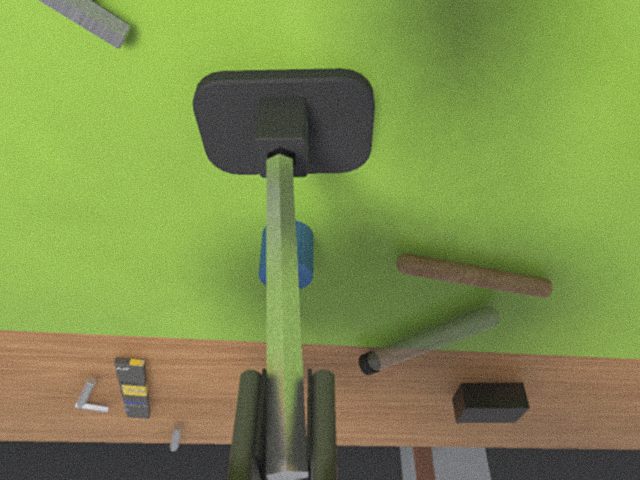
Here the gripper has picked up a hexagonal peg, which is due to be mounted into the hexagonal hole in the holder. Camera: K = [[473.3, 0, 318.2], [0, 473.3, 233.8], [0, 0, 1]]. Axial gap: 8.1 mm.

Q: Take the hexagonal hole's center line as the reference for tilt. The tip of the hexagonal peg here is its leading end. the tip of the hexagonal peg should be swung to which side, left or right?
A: right
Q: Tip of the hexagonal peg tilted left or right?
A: Left
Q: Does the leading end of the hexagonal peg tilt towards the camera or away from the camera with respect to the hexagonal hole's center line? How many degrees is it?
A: 1° away
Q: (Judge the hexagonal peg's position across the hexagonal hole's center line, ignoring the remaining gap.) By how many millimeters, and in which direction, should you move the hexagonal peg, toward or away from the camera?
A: 5.6 mm away from the camera
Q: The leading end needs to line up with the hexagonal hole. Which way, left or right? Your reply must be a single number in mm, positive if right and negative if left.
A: 0.4
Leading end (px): (279, 165)
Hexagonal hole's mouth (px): (281, 159)
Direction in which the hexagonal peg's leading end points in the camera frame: [-0.07, -0.79, 0.61]
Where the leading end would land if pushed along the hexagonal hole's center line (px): (281, 145)
